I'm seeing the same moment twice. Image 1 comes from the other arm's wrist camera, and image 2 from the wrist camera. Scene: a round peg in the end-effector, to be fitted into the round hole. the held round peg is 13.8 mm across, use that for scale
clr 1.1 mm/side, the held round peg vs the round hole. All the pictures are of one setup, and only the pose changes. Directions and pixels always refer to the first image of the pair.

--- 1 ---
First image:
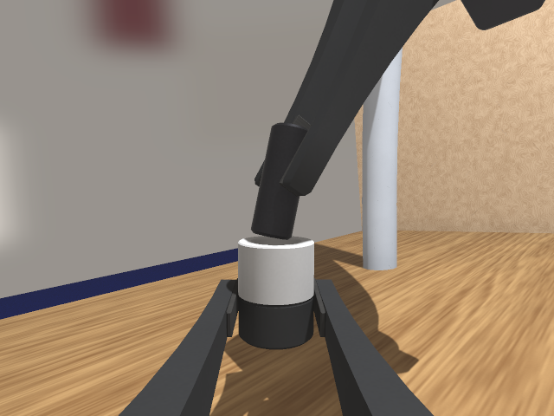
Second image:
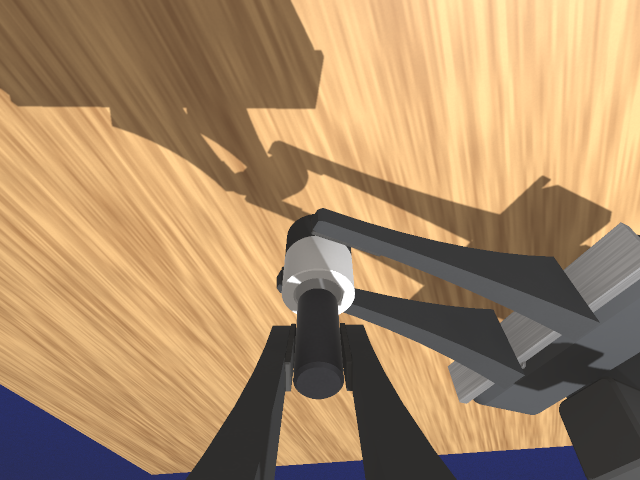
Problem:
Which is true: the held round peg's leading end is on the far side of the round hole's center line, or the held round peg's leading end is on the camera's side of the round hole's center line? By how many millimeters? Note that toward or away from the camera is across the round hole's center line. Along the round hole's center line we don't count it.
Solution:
camera's side, 0.7 mm

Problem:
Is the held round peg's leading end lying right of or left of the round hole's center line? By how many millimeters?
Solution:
left, 1.8 mm

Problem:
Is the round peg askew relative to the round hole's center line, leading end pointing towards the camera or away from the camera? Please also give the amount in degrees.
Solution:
towards, 5 degrees
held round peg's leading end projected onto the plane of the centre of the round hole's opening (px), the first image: (270,241)
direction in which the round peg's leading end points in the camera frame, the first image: [-0.20, 0.98, -0.02]

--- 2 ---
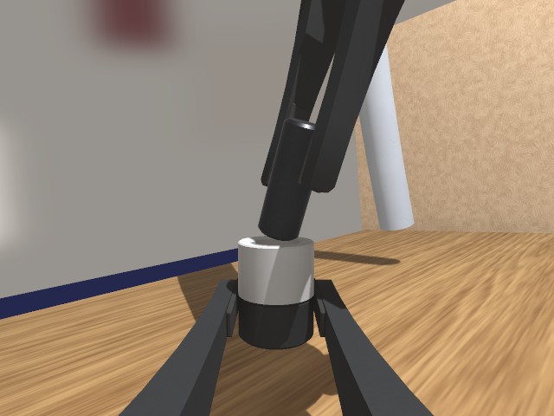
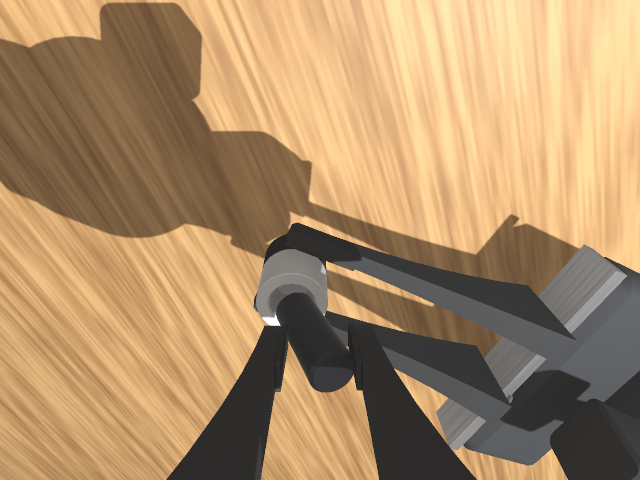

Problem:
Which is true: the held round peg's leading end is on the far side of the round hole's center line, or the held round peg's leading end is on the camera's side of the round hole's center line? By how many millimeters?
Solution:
camera's side, 1.0 mm

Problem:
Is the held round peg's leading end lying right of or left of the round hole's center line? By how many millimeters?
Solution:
right, 0.5 mm

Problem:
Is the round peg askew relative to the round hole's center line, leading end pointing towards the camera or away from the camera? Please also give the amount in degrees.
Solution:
away, 15 degrees
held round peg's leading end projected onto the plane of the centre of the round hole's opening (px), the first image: (277,241)
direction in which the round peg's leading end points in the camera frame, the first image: [-0.24, 0.92, 0.31]

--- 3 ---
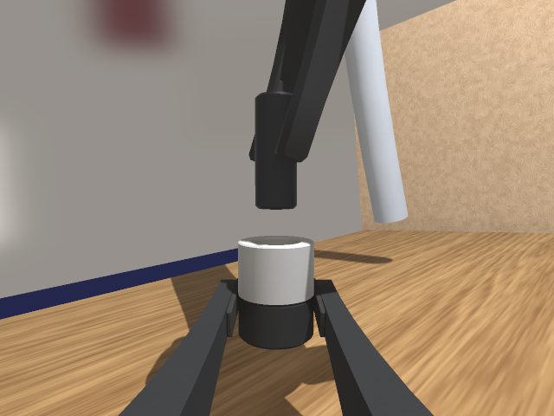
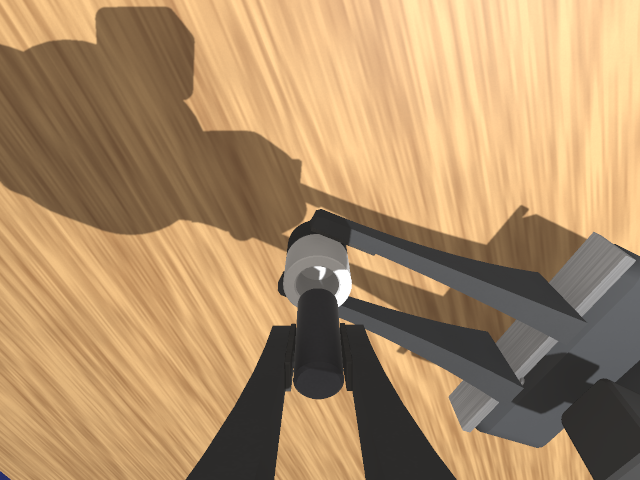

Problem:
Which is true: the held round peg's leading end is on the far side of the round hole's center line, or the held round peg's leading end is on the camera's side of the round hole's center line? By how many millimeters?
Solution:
0.0 mm

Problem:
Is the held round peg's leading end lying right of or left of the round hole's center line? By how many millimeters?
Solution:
0.0 mm

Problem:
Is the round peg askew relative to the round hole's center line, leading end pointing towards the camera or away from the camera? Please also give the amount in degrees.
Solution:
0 degrees
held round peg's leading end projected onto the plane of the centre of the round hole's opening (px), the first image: (276,240)
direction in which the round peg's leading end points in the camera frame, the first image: [0.00, 1.00, 0.07]
